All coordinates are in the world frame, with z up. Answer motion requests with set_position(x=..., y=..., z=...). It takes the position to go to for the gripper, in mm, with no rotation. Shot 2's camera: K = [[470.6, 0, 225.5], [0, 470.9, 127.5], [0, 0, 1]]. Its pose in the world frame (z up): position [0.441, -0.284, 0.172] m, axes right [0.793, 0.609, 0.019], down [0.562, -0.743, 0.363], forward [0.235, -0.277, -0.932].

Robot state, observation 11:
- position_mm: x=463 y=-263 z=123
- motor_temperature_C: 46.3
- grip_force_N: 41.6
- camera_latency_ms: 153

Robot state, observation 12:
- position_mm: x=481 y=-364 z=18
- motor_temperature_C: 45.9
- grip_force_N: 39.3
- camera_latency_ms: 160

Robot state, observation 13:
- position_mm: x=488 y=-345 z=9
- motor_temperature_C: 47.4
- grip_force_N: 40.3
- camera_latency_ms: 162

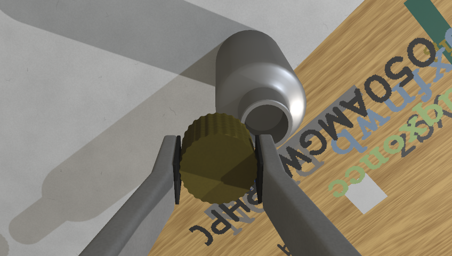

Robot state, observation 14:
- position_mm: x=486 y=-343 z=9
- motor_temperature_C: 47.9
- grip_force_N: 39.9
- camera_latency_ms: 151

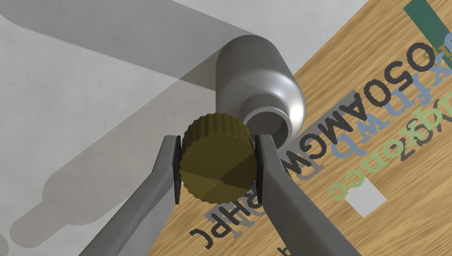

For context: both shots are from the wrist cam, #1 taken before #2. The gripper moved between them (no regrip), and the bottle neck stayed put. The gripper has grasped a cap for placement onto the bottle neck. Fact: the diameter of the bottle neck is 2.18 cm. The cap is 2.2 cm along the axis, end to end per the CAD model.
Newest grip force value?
39.9 N
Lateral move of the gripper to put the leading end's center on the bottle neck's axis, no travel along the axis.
set_position(x=500, y=-328, z=9)
